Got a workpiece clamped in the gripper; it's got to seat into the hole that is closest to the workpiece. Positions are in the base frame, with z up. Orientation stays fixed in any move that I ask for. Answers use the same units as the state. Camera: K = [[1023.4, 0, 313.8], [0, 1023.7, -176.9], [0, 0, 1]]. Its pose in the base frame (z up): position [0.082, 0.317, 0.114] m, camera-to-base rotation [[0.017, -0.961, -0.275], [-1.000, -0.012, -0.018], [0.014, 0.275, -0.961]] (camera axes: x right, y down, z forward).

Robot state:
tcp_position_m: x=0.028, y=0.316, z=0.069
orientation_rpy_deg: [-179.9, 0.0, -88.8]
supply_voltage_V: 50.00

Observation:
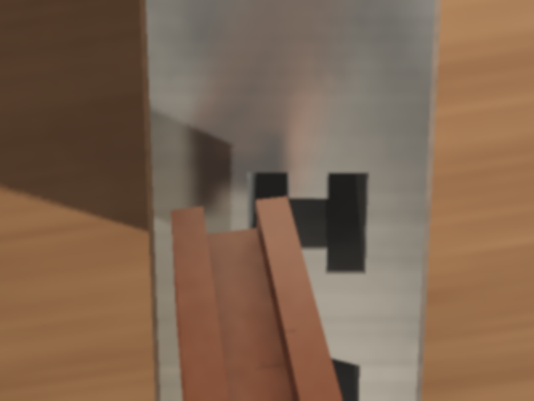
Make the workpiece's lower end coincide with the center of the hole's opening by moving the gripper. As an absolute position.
x=0.027, y=0.310, z=0.064
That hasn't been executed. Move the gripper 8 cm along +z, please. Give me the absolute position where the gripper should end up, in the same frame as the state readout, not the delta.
x=0.028, y=0.316, z=0.149
